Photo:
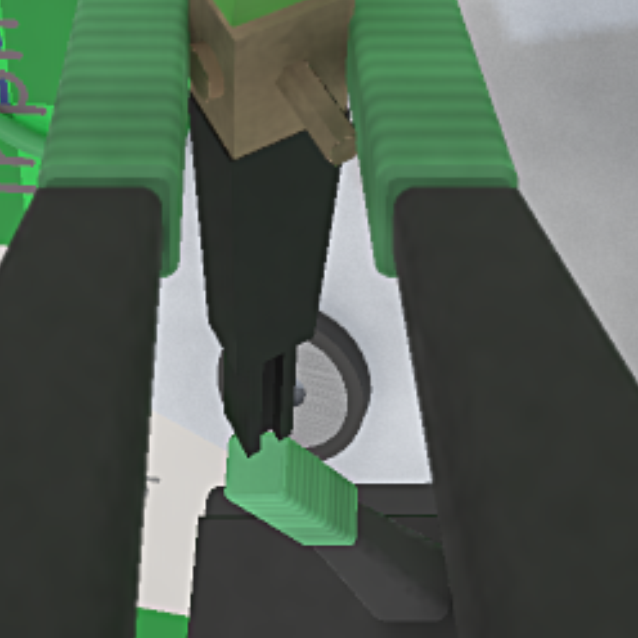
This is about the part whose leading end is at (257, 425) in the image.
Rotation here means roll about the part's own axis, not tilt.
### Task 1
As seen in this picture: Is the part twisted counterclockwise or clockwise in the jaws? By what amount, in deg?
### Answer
27° counterclockwise
